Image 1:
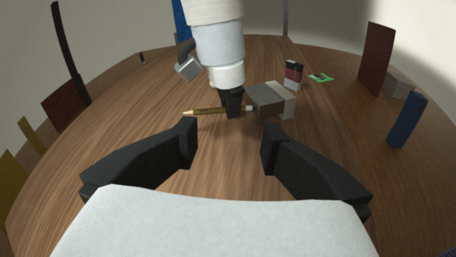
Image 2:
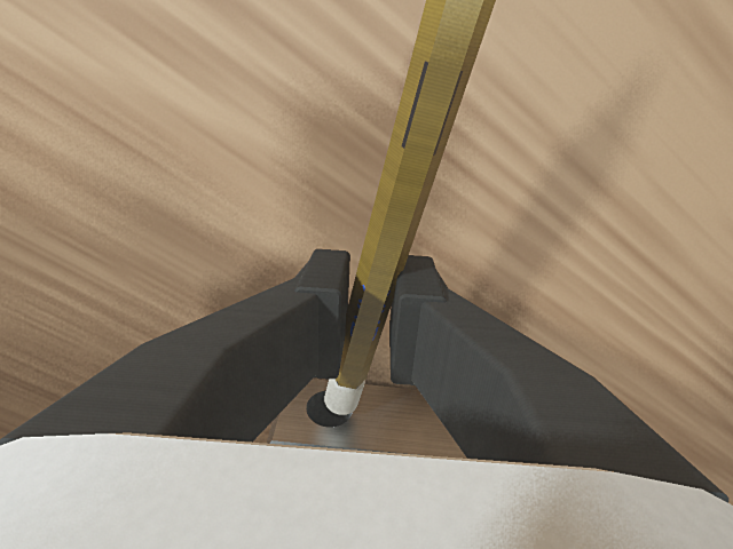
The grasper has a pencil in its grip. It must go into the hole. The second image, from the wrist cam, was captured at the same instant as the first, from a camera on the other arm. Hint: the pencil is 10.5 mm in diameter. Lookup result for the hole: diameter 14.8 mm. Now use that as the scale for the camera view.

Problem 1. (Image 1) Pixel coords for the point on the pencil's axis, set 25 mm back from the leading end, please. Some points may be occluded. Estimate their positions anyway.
(238, 108)

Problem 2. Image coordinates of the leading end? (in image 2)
(340, 401)

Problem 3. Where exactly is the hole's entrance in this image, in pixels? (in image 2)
(329, 407)

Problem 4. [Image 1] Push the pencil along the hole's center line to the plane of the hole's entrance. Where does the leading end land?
(253, 107)

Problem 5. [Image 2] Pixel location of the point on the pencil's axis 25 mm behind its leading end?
(357, 346)

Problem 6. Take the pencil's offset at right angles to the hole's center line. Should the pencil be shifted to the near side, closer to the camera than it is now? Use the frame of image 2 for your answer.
No

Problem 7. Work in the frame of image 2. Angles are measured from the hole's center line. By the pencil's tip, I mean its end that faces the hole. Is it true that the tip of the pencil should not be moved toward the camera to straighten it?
No

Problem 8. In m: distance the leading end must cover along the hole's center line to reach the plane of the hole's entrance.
0.004 m

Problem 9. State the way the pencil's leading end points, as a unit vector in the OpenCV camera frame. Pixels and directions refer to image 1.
[0.98, -0.09, 0.19]

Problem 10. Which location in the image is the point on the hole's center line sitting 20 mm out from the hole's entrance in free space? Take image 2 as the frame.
(334, 359)

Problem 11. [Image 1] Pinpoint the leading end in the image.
(251, 107)

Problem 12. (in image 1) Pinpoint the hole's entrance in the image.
(254, 108)

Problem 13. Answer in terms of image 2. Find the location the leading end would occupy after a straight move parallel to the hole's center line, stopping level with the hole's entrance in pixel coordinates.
(339, 411)

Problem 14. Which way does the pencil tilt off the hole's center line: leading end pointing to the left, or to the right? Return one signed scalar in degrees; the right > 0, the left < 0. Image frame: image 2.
-6

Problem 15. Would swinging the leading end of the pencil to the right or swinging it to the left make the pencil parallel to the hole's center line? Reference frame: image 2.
Right

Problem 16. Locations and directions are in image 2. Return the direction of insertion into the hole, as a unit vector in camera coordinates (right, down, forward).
[-0.12, 0.87, 0.48]

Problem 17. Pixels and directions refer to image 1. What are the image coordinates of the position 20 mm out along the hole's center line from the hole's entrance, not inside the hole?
(244, 111)
